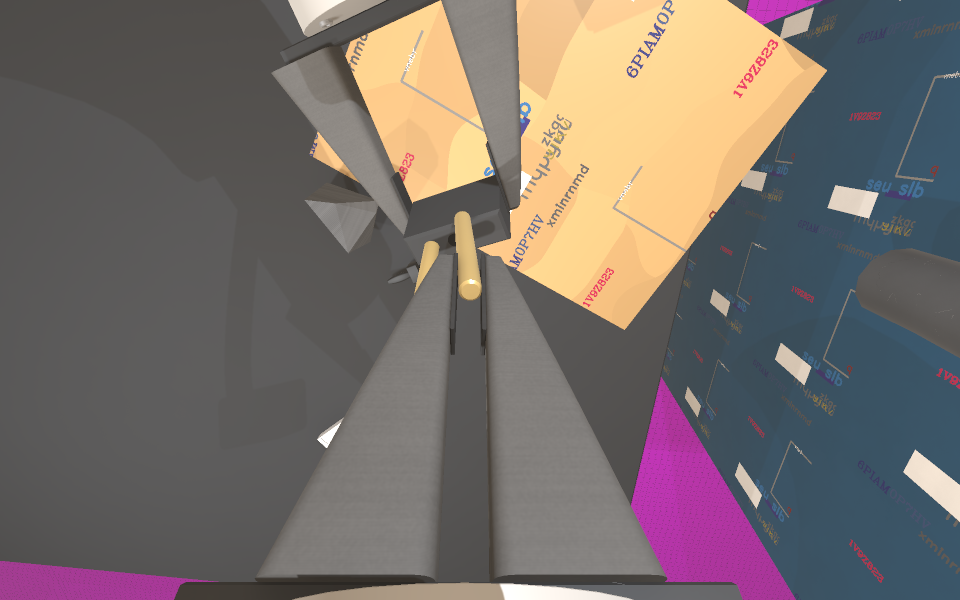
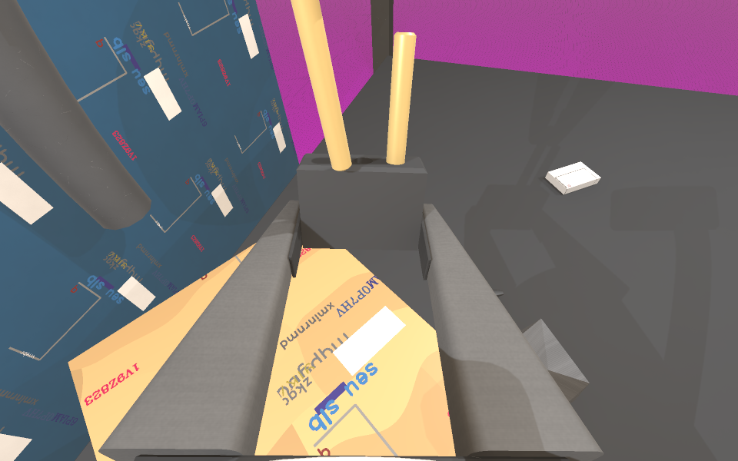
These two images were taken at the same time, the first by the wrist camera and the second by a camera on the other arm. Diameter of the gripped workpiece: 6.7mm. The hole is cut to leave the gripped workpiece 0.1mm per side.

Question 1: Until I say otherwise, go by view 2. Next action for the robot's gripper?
Swing the gripped workpiece's tail end 10° right and 11° farther from the camera, pivoting on its tip. Move the gripped workpiece 7.3 mm right and 9.4 mm farther from the camera. Then push it straight in.
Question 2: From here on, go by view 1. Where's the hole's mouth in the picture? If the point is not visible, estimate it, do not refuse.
(455, 240)
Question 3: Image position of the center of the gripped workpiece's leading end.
(462, 218)
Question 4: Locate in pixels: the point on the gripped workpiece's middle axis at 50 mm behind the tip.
(467, 267)
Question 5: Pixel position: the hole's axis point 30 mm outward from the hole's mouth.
(450, 284)
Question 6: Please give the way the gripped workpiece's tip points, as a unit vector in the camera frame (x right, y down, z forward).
[-0.07, -0.48, 0.88]
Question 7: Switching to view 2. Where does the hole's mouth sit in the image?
(363, 160)
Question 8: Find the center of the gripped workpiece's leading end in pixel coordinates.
(342, 167)
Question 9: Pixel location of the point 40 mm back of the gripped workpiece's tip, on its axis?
(311, 29)
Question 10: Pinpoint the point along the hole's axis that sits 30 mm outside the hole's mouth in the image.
(365, 67)
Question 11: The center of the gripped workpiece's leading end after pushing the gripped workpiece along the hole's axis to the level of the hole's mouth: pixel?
(342, 169)
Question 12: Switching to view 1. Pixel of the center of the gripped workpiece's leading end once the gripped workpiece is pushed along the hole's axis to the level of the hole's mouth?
(462, 217)
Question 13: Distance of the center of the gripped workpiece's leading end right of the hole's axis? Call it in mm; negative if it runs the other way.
1.8
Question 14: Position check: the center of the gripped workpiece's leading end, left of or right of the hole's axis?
Right
